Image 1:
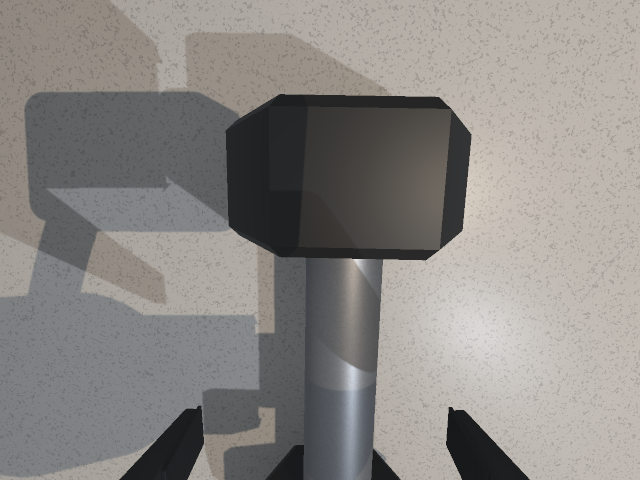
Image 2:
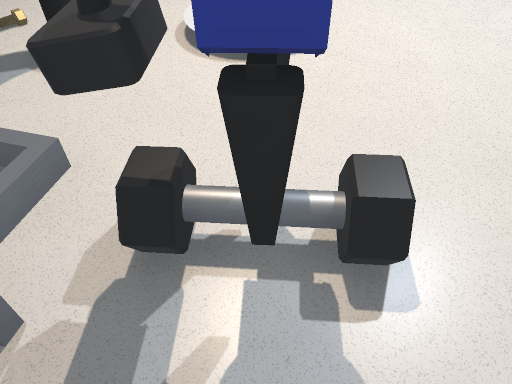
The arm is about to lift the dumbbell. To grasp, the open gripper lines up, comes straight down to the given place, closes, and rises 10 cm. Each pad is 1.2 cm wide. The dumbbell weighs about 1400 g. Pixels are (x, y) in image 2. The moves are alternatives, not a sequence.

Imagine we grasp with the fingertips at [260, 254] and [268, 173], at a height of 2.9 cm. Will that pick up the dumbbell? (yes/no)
yes

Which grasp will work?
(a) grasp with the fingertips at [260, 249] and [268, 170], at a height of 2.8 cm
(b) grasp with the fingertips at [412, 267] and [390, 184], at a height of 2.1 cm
(a)
